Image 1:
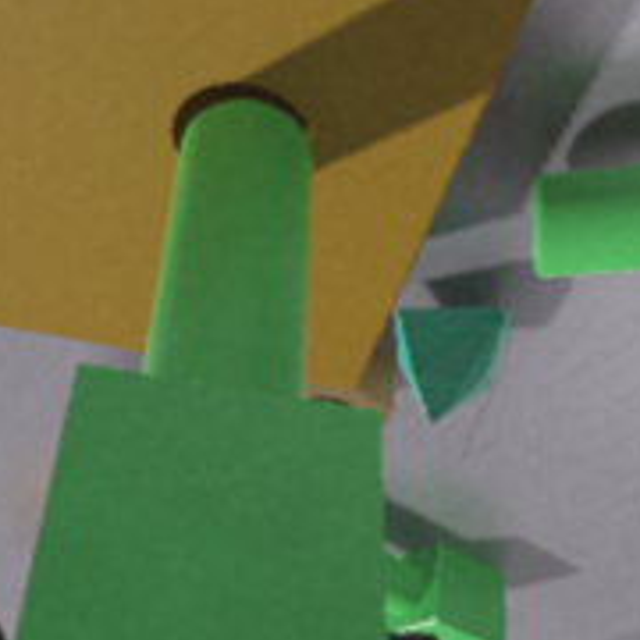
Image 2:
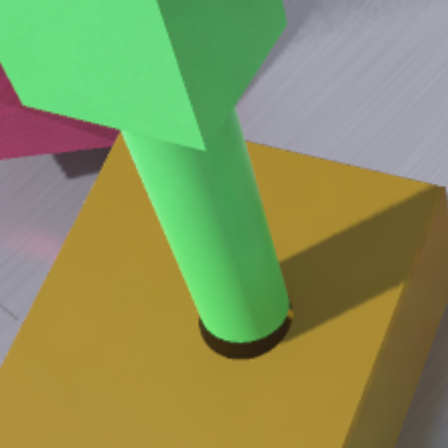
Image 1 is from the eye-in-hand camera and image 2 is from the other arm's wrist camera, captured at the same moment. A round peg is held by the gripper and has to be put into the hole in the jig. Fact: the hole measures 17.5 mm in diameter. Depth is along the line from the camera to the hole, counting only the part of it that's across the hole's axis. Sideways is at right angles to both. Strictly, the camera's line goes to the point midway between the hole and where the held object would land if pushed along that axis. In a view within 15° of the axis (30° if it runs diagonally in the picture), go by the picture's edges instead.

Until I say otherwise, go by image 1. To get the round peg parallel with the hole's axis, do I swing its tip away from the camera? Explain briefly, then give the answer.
If it were straight, the round peg would be seen about 44° from end-on
It's seen about 35° from end-on
Its back end leans 44 - 35 = 9° toward the camera, so its tip points away from the camera
Answer: No

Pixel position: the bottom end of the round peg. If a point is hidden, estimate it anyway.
(247, 155)

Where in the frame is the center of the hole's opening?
(242, 141)

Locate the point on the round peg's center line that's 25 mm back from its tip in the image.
(232, 297)

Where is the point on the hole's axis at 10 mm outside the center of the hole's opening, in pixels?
(233, 203)

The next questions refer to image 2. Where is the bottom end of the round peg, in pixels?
(246, 310)

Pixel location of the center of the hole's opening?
(245, 317)

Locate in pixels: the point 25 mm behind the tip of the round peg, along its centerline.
(209, 204)

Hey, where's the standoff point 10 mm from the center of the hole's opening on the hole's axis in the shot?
(227, 287)

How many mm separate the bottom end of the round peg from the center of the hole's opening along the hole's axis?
2.3 mm

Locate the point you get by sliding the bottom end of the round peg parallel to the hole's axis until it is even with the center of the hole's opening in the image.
(250, 316)

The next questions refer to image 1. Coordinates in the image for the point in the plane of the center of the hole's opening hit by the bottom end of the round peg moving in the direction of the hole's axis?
(249, 141)
